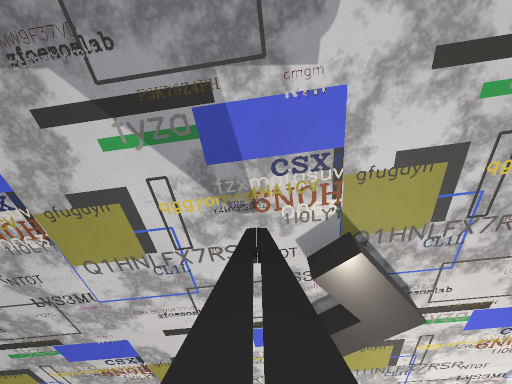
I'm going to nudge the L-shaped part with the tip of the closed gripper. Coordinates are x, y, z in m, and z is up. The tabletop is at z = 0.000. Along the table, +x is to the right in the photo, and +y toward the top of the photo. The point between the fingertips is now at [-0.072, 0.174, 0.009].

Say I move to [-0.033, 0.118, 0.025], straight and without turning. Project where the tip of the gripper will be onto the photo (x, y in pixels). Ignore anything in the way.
[326, 328]

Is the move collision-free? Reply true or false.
true

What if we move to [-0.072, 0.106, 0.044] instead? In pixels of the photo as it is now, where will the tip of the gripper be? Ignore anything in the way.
[257, 379]

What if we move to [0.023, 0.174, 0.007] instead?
[442, 228]
